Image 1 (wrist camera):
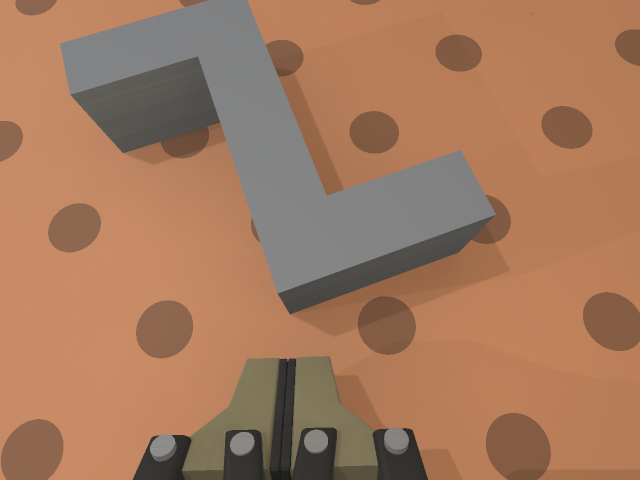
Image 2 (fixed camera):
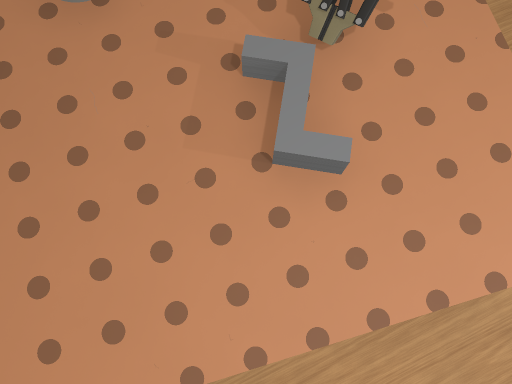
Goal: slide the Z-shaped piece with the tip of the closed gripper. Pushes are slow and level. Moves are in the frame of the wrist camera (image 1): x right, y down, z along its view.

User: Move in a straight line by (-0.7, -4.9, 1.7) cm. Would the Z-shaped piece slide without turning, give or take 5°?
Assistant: Yes.
